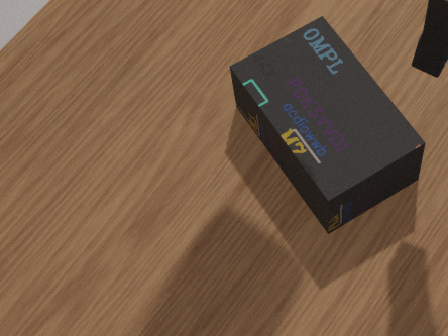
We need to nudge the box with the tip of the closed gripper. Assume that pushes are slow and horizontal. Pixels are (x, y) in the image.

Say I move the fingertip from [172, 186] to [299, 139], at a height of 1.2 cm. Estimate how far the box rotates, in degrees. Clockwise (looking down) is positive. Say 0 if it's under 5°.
0
